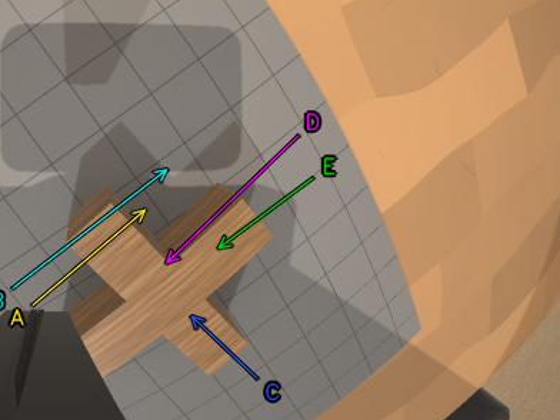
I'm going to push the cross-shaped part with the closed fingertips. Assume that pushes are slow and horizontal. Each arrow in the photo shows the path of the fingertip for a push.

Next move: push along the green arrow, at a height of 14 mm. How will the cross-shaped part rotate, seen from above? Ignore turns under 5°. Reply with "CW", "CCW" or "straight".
straight
